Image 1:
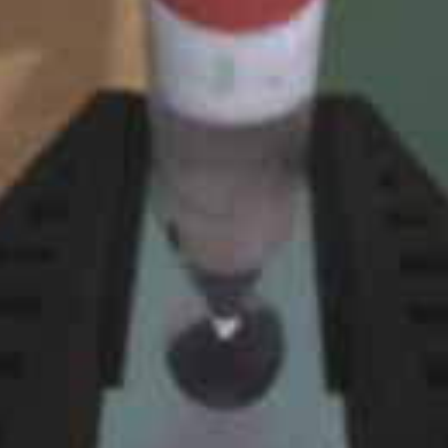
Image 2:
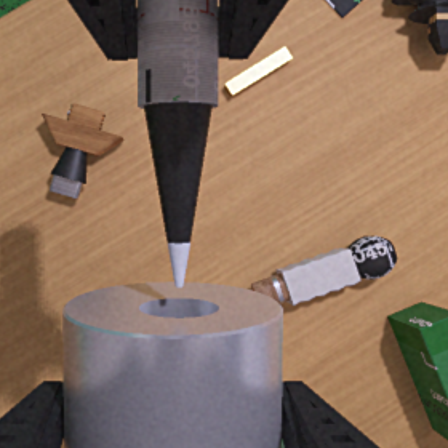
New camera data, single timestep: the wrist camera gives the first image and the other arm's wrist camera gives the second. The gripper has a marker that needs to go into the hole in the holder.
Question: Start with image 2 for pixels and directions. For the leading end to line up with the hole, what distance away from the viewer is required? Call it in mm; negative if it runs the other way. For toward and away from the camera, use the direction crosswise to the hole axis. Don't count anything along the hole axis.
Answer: 0
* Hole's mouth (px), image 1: [224, 343]
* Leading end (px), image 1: [225, 330]
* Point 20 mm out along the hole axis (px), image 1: [226, 286]
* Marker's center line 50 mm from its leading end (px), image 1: [228, 158]
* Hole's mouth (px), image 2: [179, 307]
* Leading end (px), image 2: [179, 286]
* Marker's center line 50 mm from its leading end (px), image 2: [177, 59]
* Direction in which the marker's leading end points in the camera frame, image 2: [0.01, 1.00, 0.07]
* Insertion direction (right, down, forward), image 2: [0.00, 1.00, 0.07]
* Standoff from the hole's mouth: 5 mm
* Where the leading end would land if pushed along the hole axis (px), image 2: [179, 307]
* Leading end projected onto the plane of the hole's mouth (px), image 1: [224, 343]
